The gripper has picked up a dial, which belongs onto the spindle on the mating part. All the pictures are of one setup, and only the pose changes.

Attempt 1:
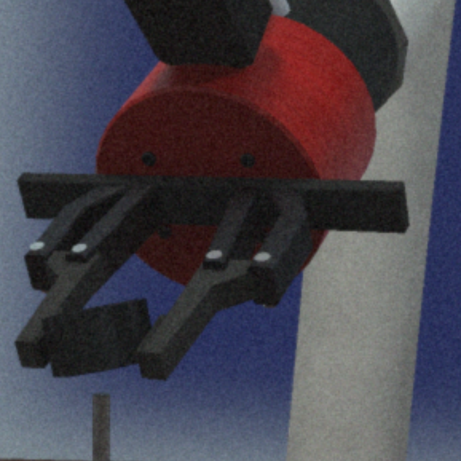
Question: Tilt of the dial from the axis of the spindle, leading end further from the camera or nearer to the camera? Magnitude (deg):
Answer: Nearer, 6°
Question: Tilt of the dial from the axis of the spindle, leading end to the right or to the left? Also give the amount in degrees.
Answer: Right, 12°
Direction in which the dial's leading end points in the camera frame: [0.20, 0.98, 0.02]
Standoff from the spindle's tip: 7.8 mm

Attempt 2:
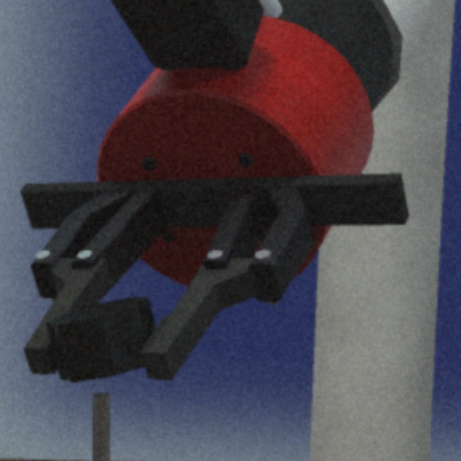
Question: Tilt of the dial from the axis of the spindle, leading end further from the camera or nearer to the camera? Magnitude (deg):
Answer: 0°
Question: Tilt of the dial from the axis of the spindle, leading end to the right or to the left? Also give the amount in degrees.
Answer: Right, 14°
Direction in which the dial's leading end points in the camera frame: [0.25, 0.96, 0.11]
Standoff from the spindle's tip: 6.6 mm

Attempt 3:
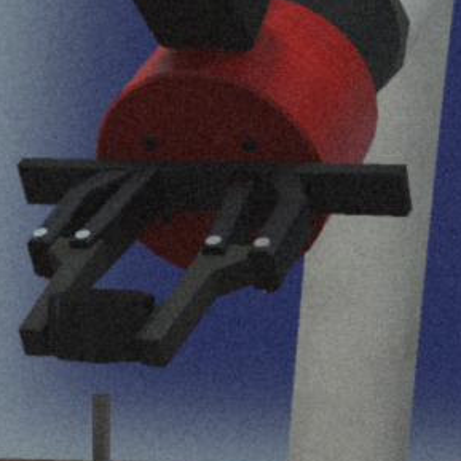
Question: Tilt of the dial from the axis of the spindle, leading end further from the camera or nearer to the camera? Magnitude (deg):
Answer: 0°
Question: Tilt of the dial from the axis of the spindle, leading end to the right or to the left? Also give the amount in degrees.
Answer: 0°
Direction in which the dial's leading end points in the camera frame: [0.01, 0.99, 0.15]
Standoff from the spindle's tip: 11.5 mm

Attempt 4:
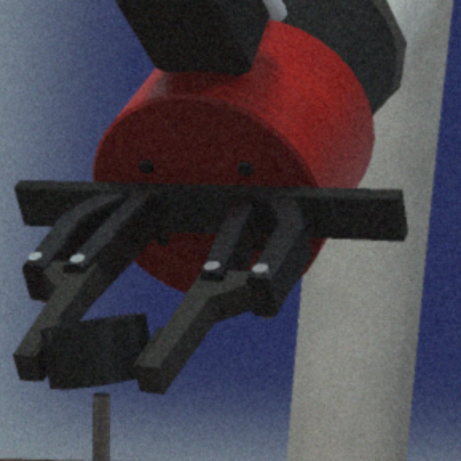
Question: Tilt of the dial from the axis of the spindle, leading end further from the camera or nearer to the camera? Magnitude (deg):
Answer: Nearer, 5°
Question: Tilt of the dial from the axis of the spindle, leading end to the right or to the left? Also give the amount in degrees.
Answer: Right, 9°
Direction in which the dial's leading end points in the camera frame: [0.17, 0.99, 0.04]
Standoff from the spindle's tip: 4.1 mm

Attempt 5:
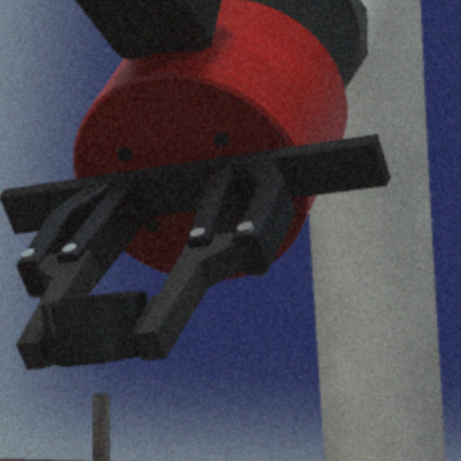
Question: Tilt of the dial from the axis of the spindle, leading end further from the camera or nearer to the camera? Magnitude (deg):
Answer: Nearer, 3°
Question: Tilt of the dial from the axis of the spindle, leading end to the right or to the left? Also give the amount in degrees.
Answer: Right, 8°
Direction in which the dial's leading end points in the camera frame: [0.15, 0.99, 0.07]
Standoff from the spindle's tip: 10.6 mm

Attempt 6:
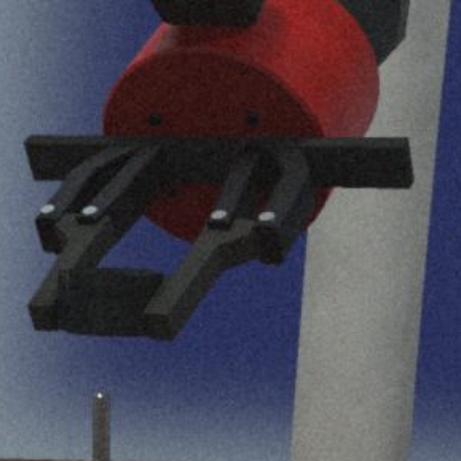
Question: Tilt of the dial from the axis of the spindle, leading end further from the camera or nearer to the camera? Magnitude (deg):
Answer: Nearer, 2°
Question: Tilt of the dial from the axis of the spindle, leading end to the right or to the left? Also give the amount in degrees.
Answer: Left, 1°
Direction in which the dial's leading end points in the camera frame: [-0.01, 0.99, 0.12]
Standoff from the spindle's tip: 17.3 mm
